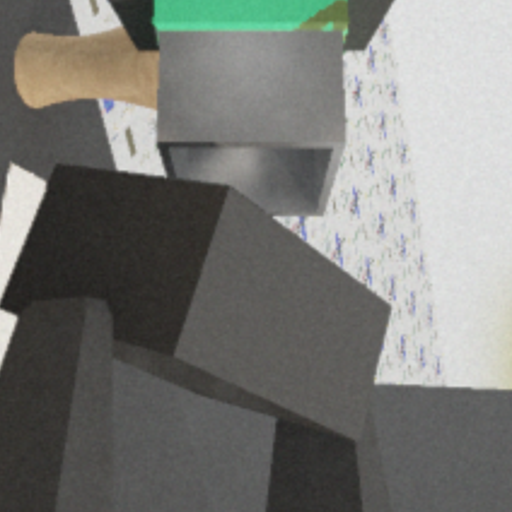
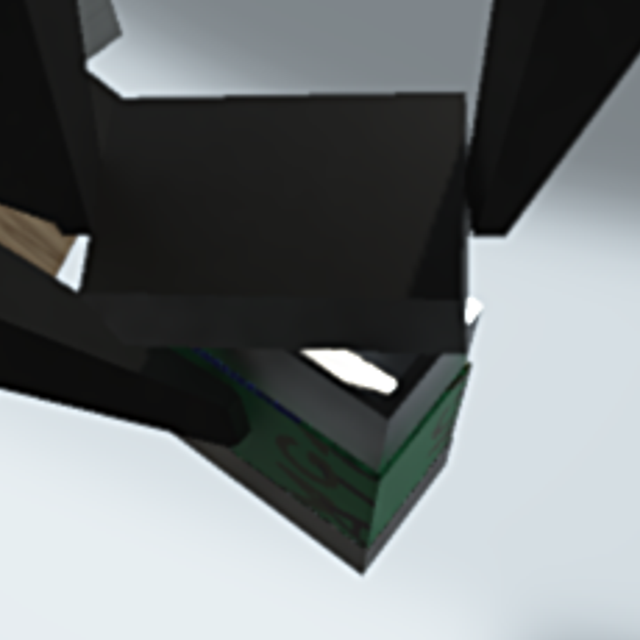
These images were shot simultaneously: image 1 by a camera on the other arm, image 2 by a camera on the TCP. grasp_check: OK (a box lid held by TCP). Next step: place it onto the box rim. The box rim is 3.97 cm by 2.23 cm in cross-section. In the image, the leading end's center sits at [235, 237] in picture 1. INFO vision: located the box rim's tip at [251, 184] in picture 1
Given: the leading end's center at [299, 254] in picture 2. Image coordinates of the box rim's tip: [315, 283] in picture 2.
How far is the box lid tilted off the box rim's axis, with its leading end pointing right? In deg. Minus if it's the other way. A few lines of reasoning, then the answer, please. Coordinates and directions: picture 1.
Leading end at [235, 237]
10 mm back along its center line: [211, 312]
If it were straight, that would be at [234, 316]
The difference has a component of 23.6 px left
At about 7.91 px/mm, that's 23.6 / 7.91 = 3.0 mm
Its tail end leans asin(3.0 / 10) = 17° that way, so its leading end points right
Answer: +17
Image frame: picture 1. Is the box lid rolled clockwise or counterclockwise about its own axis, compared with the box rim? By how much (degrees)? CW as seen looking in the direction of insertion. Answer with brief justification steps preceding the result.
Across its leading end, its midline runs from [158, 224] to [322, 252]
Matched to the box rim, that would run from [139, 207] to [333, 268]
So it's rolled about 32° counterclockwise
Answer: 32° counterclockwise
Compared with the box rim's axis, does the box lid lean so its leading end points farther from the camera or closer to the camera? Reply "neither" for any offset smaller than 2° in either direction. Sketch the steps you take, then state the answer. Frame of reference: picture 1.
If it were straight, the box lid would be seen about 79° from end-on
It's seen about 78° from end-on
Its tail end leans 79 - 78 = 1° closer to the camera, so its leading end points farther from the camera
Answer: neither
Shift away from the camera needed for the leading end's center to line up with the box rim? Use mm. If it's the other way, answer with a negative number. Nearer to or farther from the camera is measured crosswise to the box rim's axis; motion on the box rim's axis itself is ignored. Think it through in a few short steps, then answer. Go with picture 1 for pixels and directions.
Picture 1: leading end at [235, 237], box rim at [251, 184]
Picture 2: leading end at [299, 254], box rim at [315, 283]
Let g be the gap along the axis, d the offset away from picture 1's camera, and s the offset to the right in picture 1
s ≈ -2.1 mm
In picture 1 it looks 6.9 mm out along the axis: 0.97 g + 0.25 d = 6.9
In picture 2 it looks -2.3 mm across the axis (right is positive): 0.83 d + 0.56 s = -2.3
Solving: g = 7.5 mm, d = -1.4 mm
Answer: +1.4
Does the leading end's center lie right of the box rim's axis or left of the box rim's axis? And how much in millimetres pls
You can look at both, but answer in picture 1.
2.1 mm left
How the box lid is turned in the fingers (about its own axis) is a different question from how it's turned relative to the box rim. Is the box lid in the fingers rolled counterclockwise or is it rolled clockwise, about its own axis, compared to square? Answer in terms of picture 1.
Clockwise
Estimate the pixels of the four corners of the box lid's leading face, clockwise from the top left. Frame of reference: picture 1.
[56, 161], [230, 184], [393, 305], [238, 274]
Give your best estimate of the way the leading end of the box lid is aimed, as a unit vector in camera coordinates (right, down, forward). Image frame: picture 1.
[0.30, -0.87, 0.40]
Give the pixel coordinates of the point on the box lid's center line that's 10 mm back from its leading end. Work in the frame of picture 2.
[286, 221]
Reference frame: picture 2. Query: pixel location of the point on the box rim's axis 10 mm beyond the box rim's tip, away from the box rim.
[318, 238]
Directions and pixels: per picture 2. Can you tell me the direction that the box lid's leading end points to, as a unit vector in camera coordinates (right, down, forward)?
[0.18, 0.45, 0.87]
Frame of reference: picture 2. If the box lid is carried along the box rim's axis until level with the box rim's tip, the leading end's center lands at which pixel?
[298, 287]
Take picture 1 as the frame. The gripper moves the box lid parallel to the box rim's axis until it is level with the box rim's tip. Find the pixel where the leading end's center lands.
[235, 181]
